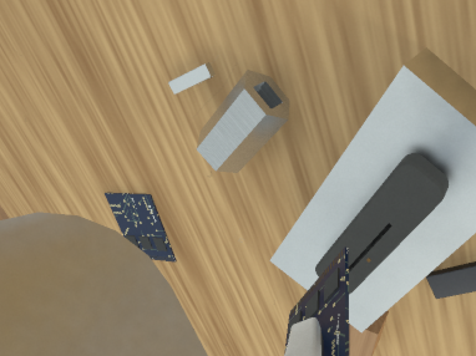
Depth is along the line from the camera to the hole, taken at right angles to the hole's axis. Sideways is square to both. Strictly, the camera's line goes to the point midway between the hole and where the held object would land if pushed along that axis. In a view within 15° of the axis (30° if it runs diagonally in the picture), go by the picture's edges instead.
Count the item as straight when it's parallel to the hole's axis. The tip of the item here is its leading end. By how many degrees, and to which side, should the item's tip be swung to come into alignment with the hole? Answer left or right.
21 degrees, right

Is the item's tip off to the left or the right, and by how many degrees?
The left, 21°

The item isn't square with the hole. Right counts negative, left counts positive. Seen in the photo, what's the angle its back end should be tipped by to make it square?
21°

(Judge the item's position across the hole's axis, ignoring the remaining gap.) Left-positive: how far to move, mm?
-10.1 mm
